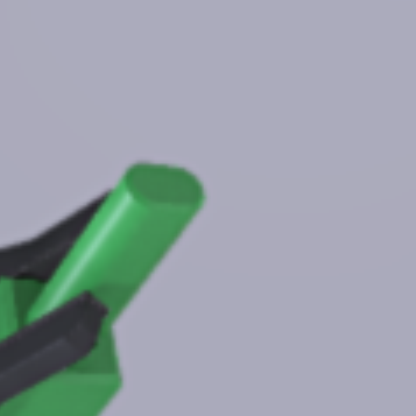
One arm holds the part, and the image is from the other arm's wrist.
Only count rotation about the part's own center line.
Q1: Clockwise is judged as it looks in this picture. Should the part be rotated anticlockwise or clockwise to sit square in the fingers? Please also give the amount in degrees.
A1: Clockwise, 24°
